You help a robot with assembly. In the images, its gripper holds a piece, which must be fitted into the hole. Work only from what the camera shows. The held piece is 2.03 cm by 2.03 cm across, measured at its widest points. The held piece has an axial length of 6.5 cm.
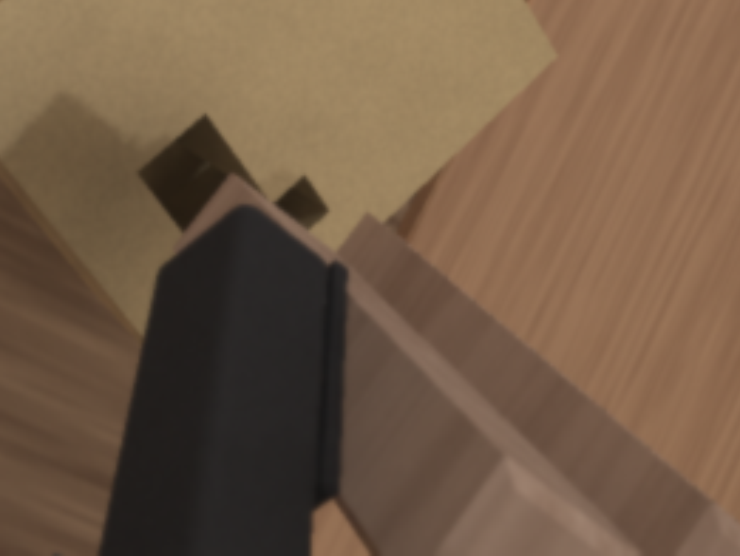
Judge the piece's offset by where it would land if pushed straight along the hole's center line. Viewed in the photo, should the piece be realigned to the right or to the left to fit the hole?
Right

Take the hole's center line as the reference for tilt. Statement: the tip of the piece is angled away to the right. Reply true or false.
true

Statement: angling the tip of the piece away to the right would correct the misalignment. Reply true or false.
false

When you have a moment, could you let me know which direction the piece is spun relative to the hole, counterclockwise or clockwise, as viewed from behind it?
Counterclockwise
